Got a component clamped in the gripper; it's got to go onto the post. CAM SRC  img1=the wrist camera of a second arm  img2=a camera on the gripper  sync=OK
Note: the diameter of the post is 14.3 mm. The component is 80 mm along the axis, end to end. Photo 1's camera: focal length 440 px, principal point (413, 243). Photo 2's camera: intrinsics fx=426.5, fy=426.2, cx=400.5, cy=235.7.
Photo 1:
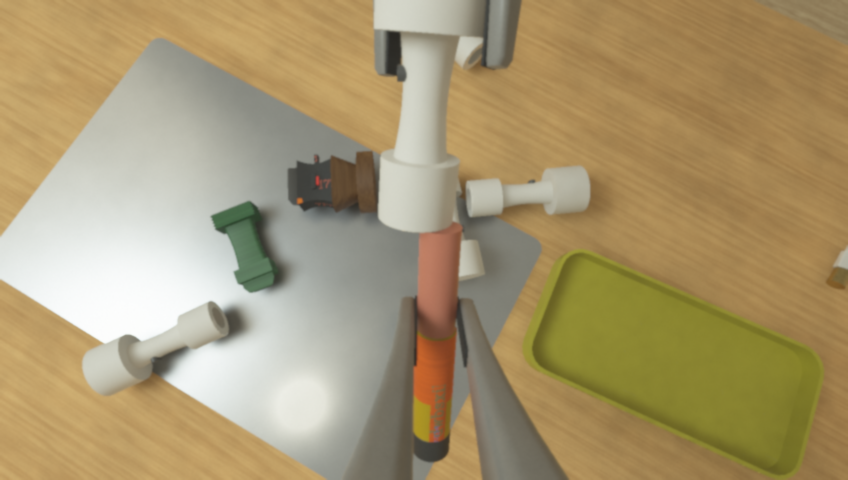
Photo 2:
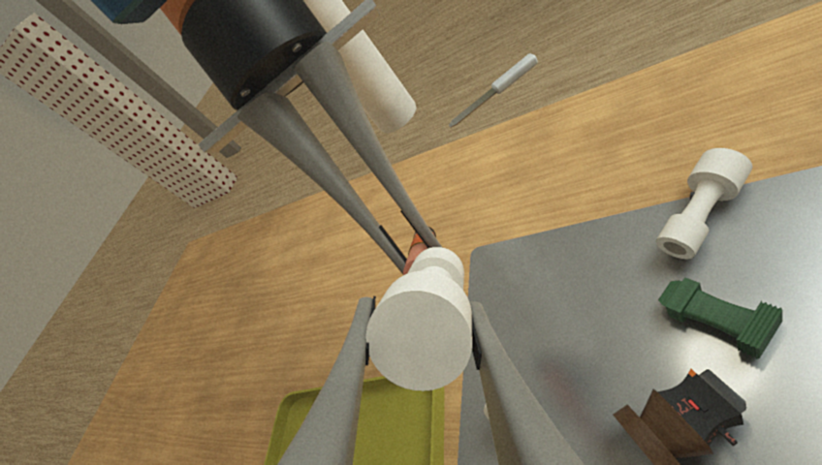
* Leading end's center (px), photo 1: (415, 217)
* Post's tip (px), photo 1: (440, 226)
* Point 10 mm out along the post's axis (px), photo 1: (442, 197)
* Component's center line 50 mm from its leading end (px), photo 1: (428, 61)
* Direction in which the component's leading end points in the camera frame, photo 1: [-0.07, 0.90, 0.43]
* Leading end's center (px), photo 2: (437, 272)
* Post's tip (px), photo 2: (417, 273)
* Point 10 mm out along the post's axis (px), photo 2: (416, 279)
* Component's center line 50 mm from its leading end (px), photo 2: (427, 307)
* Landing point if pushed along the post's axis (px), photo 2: (437, 272)
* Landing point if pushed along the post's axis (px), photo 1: (415, 220)
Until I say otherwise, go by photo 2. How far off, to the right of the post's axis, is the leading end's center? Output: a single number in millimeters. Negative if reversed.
10
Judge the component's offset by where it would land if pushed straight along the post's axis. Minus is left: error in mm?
10 mm
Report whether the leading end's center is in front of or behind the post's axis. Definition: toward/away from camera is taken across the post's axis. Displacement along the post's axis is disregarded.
In front
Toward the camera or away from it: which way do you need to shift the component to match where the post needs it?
Away
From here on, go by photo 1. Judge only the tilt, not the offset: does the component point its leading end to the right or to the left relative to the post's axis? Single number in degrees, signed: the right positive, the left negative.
-3
